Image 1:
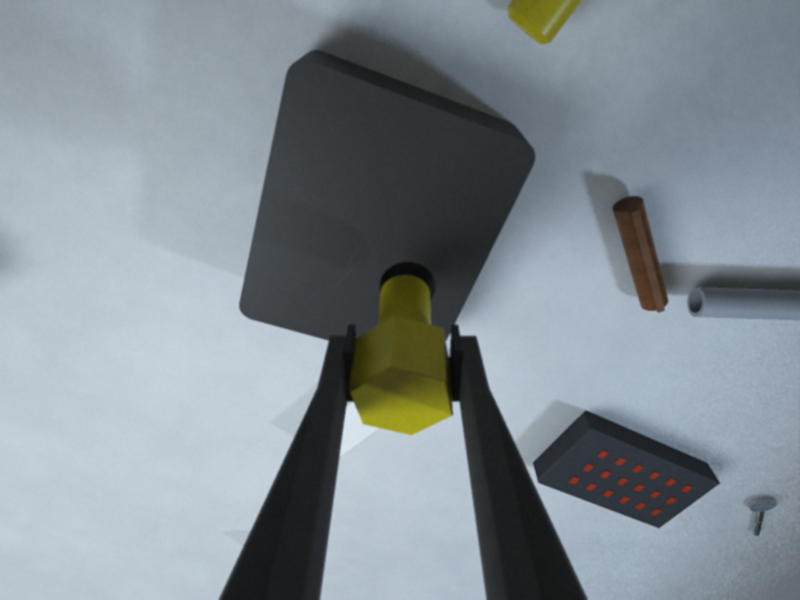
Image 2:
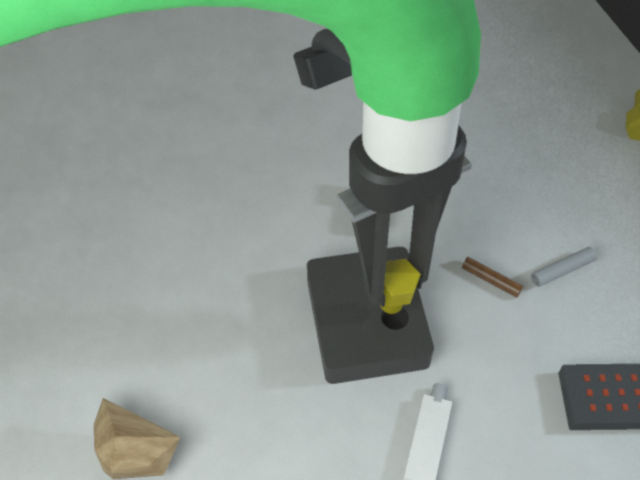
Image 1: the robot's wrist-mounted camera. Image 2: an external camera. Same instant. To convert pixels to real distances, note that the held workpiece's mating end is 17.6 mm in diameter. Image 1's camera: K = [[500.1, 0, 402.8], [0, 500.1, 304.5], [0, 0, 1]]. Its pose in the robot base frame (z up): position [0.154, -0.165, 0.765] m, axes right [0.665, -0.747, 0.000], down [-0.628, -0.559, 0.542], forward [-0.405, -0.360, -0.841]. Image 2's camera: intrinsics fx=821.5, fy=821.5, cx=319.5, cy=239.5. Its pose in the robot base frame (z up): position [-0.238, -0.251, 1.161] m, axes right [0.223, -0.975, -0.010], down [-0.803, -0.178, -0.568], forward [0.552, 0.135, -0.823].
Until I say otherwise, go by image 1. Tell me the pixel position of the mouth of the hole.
(407, 286)
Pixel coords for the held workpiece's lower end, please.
(405, 291)
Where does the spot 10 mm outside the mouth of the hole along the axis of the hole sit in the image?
(407, 300)
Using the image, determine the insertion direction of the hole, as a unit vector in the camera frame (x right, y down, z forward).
[0.00, -0.54, 0.84]
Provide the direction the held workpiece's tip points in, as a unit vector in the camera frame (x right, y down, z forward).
[0.02, -0.65, 0.76]
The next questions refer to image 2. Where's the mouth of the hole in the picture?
(394, 317)
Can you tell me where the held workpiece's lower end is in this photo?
(390, 303)
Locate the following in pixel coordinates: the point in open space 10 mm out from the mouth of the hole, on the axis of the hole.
(395, 311)
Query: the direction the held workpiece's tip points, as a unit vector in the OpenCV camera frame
[-0.04, 0.45, 0.89]
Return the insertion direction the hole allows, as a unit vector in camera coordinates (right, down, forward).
[0.01, 0.57, 0.82]
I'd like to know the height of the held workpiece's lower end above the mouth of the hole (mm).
13 mm
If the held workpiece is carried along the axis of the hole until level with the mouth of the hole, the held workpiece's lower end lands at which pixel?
(389, 312)
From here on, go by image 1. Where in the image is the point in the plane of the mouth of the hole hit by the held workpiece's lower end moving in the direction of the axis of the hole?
(405, 273)
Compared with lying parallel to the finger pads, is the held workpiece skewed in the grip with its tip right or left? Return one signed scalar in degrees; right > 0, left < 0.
1
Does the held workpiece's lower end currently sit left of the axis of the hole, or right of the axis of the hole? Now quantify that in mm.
Left, 1 mm
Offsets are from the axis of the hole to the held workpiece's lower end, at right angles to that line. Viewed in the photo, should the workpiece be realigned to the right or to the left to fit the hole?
Right
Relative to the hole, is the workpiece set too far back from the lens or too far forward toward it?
Too far forward toward the lens, 6 mm.
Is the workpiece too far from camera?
No
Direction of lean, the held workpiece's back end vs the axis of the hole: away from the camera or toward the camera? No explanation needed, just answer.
Away
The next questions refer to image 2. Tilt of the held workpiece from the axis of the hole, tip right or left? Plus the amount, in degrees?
Left, 4 degrees
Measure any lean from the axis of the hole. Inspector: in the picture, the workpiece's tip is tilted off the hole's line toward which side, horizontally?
Left
